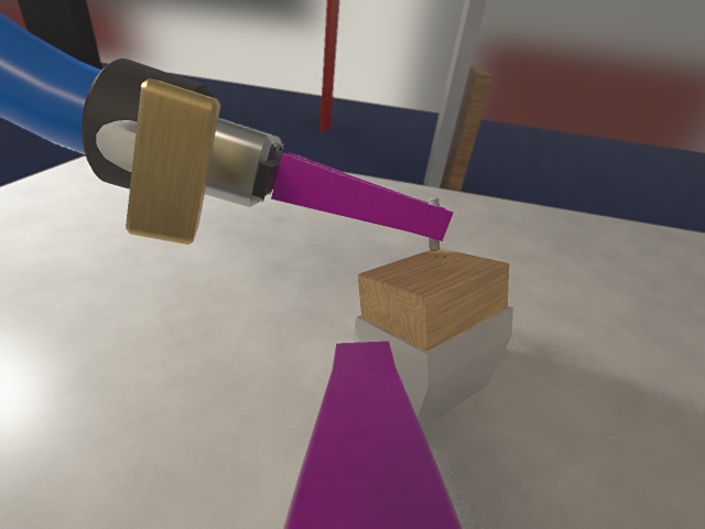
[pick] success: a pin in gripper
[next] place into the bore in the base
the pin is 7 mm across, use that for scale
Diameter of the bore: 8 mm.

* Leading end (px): x=434, y=250
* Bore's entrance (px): x=440, y=256
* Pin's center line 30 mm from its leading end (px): x=433, y=206
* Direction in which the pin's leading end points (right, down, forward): [0.06, 0.98, 0.21]
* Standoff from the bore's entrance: 5.7 mm
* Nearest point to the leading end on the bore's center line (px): x=440, y=249
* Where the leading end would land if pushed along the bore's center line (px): x=434, y=258
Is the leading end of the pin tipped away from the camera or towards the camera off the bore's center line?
Towards
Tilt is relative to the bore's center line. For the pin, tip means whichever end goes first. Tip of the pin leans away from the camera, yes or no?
No
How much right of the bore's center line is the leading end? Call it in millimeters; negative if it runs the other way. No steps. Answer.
-3.9
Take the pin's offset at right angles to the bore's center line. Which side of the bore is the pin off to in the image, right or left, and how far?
Left, 3.9 mm
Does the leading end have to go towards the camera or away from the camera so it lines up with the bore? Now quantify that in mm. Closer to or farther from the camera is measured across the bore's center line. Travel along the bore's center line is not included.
Can't tell exactly from this view: probably between 3.0 mm towards and 8.0 mm away. A closer look or another angle would help.
